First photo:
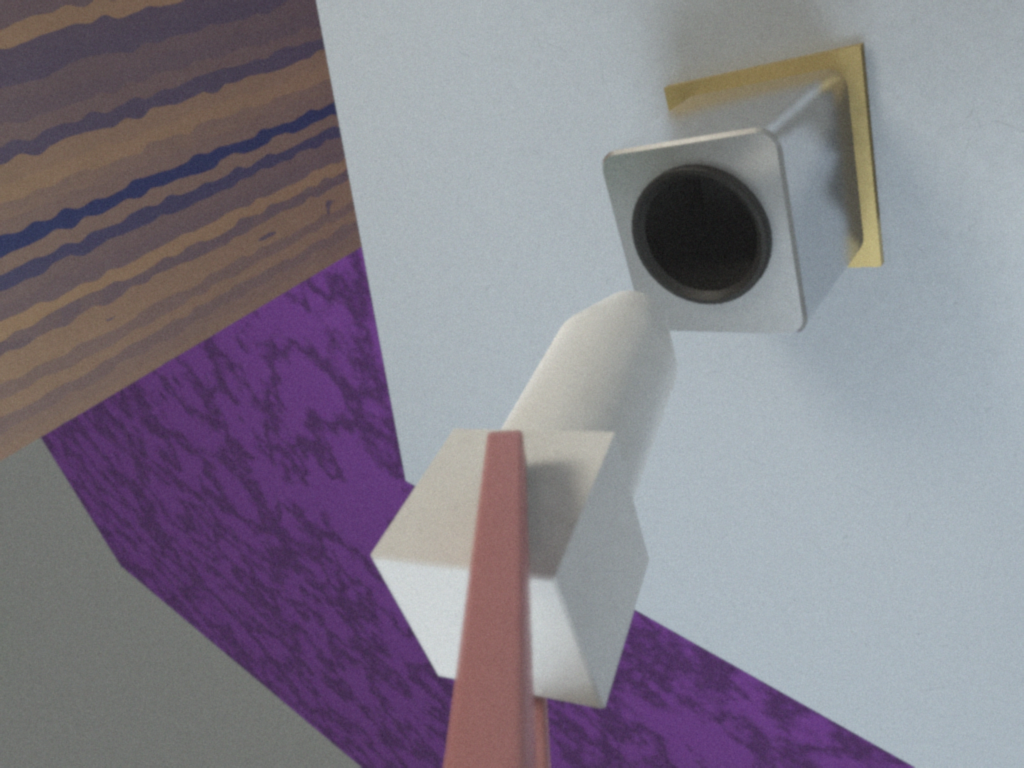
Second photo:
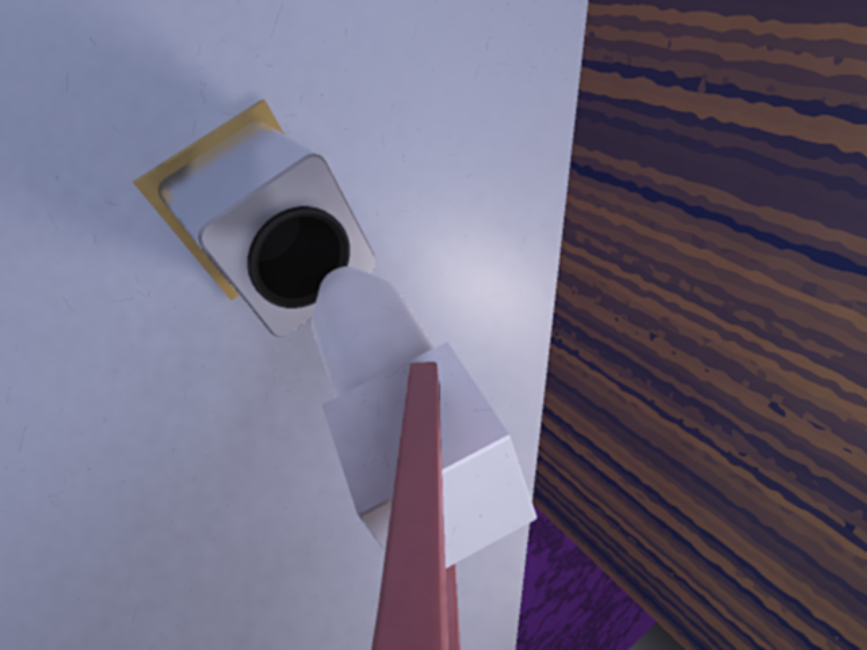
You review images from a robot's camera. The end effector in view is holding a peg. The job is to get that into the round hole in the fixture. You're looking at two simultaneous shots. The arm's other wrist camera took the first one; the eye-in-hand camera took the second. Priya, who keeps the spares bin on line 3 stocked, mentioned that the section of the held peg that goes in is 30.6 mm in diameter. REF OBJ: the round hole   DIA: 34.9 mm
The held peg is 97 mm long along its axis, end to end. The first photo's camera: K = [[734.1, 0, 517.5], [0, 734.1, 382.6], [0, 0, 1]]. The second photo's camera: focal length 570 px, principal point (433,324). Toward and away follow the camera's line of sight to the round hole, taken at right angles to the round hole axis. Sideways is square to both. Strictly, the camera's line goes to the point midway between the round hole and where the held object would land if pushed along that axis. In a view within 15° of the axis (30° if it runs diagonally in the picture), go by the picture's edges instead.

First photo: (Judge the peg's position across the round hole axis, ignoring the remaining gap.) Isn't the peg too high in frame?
No
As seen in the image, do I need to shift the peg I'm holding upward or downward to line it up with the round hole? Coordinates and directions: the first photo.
upward
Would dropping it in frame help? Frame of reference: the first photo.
No
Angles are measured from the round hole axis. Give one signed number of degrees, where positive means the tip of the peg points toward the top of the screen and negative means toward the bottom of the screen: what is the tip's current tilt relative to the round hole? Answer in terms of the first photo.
12
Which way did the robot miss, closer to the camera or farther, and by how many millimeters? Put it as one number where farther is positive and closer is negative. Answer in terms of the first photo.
+4.1 mm
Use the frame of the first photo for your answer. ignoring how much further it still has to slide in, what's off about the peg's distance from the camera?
it's too far
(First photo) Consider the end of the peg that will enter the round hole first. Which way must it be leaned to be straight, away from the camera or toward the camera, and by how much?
Toward the camera, 9°
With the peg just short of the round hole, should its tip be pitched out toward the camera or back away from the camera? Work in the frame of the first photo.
Out toward the camera
